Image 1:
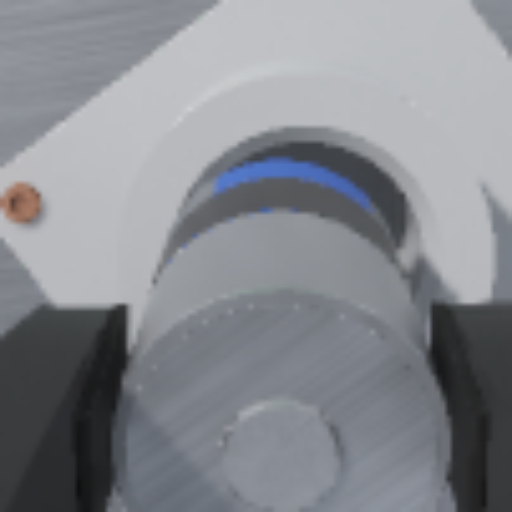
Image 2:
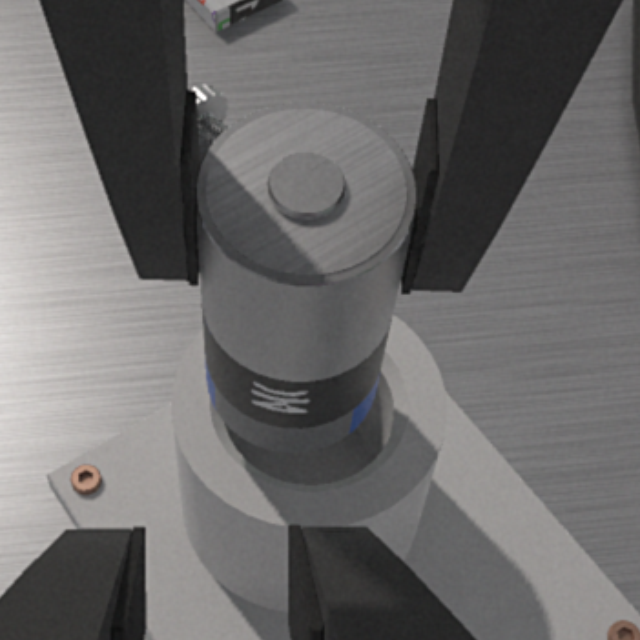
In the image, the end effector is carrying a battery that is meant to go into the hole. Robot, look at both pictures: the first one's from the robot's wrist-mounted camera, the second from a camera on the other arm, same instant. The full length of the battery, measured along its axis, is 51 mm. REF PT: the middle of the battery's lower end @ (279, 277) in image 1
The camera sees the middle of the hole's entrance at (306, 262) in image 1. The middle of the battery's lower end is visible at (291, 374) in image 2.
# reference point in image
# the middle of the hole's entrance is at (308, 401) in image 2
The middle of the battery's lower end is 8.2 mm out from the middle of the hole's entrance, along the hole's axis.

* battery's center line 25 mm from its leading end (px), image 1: (280, 349)
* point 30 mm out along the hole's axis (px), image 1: (310, 321)
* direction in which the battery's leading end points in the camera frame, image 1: [-0.02, -0.13, 0.99]
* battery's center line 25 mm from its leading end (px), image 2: (297, 294)
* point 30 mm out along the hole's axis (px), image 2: (318, 295)
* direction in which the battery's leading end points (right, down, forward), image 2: [0.01, 0.47, 0.88]
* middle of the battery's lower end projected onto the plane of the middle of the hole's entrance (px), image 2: (289, 400)
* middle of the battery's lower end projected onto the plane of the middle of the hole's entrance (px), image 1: (279, 263)
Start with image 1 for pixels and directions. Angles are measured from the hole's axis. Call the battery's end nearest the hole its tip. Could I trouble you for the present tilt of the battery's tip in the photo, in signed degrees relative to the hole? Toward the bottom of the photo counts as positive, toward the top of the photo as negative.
-4°
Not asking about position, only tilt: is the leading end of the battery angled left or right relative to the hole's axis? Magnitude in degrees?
0 deg
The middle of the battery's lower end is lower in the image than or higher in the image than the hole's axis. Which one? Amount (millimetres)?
lower, 0.1 mm
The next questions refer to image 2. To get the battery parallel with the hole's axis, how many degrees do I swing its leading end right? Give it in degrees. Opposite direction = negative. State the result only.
0
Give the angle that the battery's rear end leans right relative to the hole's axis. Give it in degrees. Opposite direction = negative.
0
